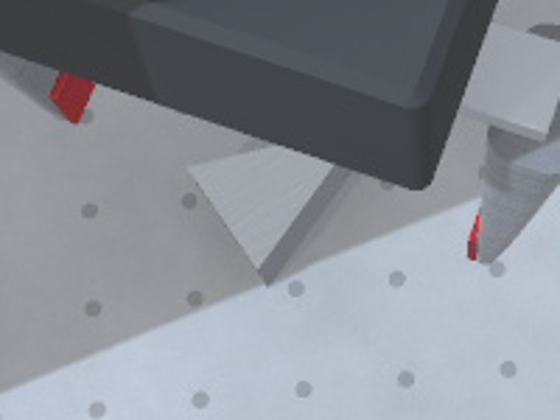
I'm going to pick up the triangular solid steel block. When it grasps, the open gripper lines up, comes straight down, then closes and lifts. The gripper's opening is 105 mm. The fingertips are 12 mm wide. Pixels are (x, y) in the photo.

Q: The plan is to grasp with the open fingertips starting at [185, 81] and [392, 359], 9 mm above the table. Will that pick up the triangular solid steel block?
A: Yes.
